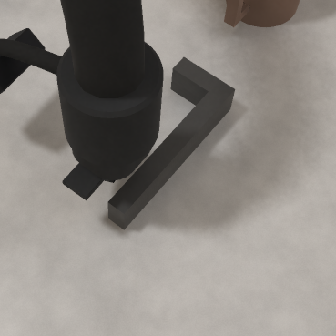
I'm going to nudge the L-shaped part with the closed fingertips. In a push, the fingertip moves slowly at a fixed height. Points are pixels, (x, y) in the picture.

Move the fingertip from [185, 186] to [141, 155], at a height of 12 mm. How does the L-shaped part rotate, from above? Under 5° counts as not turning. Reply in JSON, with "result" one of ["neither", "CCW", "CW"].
{"result": "CW"}
